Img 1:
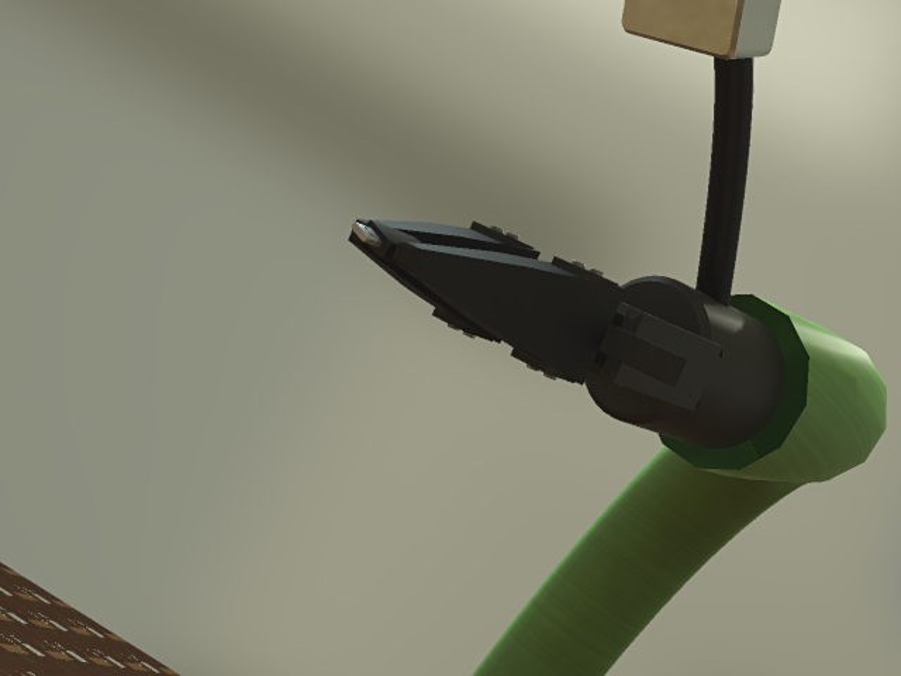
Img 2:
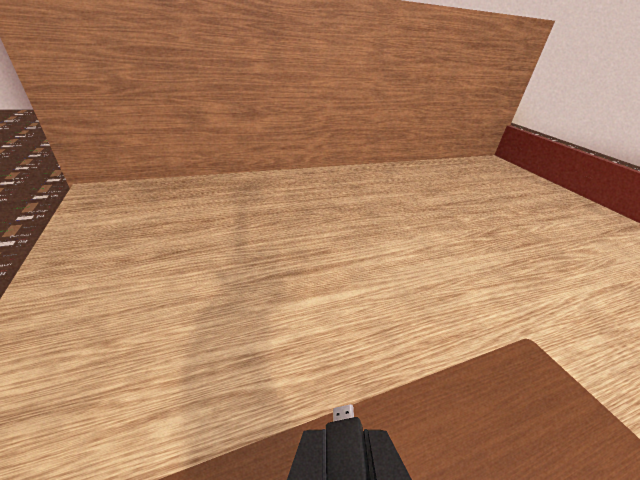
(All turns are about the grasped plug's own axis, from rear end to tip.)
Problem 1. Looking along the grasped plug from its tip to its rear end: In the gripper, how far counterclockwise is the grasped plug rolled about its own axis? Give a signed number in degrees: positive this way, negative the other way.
-17.6

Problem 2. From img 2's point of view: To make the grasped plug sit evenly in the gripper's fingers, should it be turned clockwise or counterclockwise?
clockwise

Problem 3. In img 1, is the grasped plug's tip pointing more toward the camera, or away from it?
toward

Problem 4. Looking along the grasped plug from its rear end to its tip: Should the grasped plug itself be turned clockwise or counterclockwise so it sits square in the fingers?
clockwise
